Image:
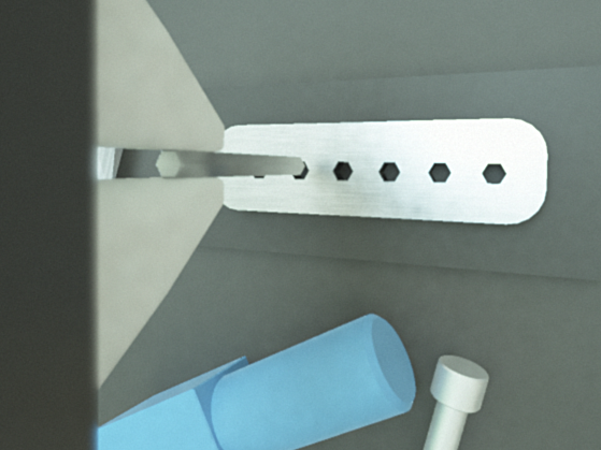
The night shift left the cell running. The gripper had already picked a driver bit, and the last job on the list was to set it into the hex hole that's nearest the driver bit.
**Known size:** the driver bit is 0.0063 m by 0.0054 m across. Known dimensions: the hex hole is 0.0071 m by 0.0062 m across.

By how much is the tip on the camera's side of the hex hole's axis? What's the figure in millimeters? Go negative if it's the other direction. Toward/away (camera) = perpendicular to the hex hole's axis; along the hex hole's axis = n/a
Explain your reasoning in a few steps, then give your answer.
Tip at [295, 165], hex hole at [299, 170]
Gap along the axis ≈ 10.8 mm
Pushed straight in, it lands at [309, 166]
Its miss has a component of 10.0 px towards the camera
Scale that way ≈ 2.8 px/mm
Offset = 10.0 / 2.8 = 3.6 mm
Answer: 3.6
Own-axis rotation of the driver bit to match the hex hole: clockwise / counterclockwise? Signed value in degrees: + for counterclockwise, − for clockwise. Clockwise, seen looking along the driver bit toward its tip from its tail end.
0
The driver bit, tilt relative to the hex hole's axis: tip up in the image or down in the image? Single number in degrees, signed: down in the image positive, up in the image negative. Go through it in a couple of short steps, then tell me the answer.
Tip at [295, 165]
50 mm back along its center line: [210, 164]
If it were straight, that would be at [198, 159]
The difference has a component of 4.4 px down in the image
At about 4.66 px/mm, that's 4.4 / 4.66 = 0.9 mm
Its tail end leans asin(0.9 / 50) = 1° that way, so its tip points up in the image
Answer: -1
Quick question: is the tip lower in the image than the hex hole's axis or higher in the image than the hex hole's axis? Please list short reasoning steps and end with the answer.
Tip at [295, 165], hex hole at [299, 170]
Gap along the axis ≈ 10.8 mm
Pushed straight in, it lands at [309, 166]
Its miss has a component of 4.4 px up in the image
Scale that way ≈ 3.06 px/mm
Offset = 4.4 / 3.06 = 1.4 mm
Answer: higher
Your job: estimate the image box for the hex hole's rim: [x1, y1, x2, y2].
[290, 160, 308, 179]
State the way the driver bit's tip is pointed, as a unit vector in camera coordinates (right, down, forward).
[0.34, -0.03, 0.94]
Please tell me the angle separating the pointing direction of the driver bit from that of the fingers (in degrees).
0 degrees
